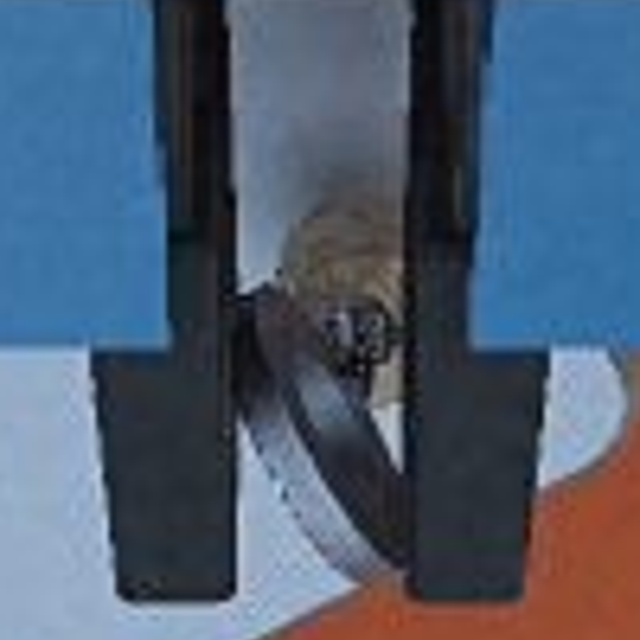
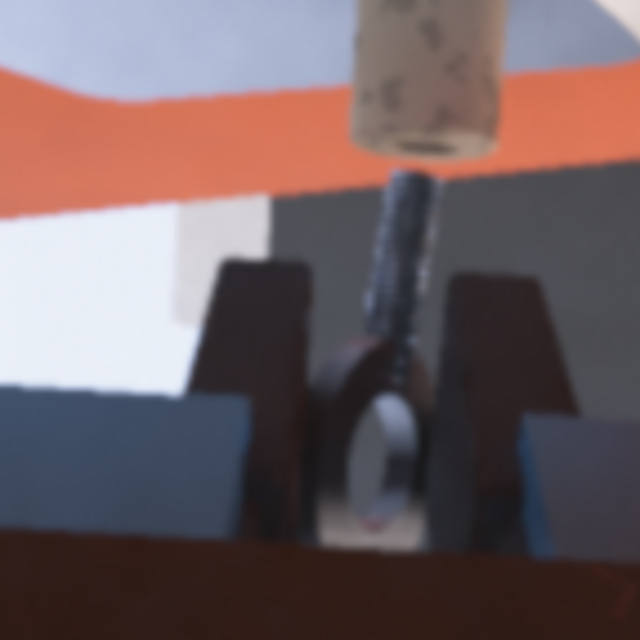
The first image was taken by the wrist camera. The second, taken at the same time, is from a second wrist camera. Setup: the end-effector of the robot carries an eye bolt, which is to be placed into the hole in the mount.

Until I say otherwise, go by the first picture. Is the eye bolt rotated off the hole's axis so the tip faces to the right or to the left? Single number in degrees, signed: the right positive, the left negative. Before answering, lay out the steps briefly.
Tip at [355, 333]
20 mm back along its center line: [321, 433]
If it were straight, that would be at [359, 472]
The difference has a component of 37.3 px to the left
At about 18.32 px/mm, that's 37.3 / 18.32 = 2.0 mm
Its back end leans asin(2.0 / 20) = 6° that way, so its tip points to the right
Final answer: 6
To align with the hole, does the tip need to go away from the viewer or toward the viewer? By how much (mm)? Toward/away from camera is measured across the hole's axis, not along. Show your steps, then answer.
The first picture: tip at [355, 333], hole at [361, 335]
The second picture: tip at [416, 176], hole at [423, 148]
Let g be the gap along the axis, d the offset away from the first picture's camera, and s the offset to the right in the first picture
s ≈ -0.4 mm
In the first picture it looks -0.1 mm out along the axis: 0.37 g + 0.93 d = -0.1
In the second picture it looks 2.0 mm out along the axis: 0.98 g + 0.19 d = 2.0
Solving: g = 2.2 mm, d = -1.0 mm
Final answer: 1.0 mm away
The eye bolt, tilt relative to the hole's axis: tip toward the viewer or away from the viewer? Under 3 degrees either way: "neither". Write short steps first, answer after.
Tip at [355, 333]
20 mm back along its center line: [321, 433]
If it were straight, that would be at [359, 472]
The difference has a component of 38.0 px toward the viewer
At about 16.84 px/mm, that's 38.0 / 16.84 = 2.3 mm
Its back end leans asin(2.3 / 20) = 7° that way, so its tip points away from the viewer
Final answer: away
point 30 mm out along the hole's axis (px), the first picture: [369, 552]
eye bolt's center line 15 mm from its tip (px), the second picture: [381, 383]
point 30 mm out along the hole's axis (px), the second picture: [396, 563]
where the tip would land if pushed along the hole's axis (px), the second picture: [418, 145]
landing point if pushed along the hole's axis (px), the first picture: [355, 319]
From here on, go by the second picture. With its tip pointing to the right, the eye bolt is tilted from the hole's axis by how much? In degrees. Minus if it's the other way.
6
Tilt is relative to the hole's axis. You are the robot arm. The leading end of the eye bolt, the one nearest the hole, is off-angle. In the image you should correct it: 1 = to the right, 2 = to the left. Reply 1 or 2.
2
